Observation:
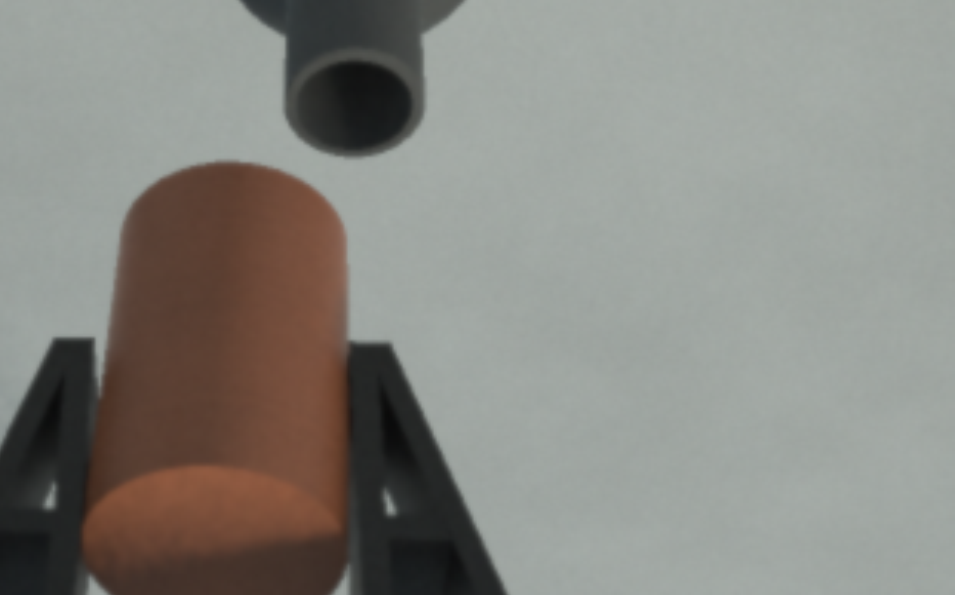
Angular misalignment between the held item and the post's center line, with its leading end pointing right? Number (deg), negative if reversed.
0
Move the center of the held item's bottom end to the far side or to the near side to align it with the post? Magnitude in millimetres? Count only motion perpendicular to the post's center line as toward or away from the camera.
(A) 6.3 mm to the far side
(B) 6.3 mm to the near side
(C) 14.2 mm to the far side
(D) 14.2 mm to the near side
B
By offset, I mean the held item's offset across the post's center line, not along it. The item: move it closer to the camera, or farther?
Closer
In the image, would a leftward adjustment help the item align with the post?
No
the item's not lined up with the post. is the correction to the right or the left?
to the right
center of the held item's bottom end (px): (233, 245)
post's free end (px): (354, 106)
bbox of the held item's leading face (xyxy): [120, 159, 346, 324]
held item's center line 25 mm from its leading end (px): (217, 499)
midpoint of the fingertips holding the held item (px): (221, 377)
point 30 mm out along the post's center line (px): (356, 394)
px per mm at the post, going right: 12.9
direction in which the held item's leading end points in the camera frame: [0.08, -0.68, 0.73]
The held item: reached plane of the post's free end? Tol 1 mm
no
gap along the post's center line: 9.5 mm
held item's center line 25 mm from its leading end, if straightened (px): (217, 502)
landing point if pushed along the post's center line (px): (238, 164)
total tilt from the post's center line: 1°
